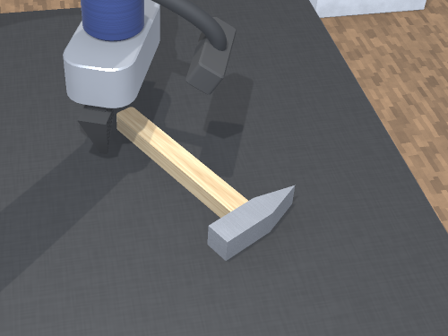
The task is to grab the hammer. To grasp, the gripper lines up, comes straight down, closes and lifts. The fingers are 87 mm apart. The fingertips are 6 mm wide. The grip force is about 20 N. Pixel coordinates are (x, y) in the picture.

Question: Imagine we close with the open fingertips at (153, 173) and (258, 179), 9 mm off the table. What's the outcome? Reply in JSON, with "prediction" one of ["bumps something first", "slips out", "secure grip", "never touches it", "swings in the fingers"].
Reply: {"prediction": "swings in the fingers"}
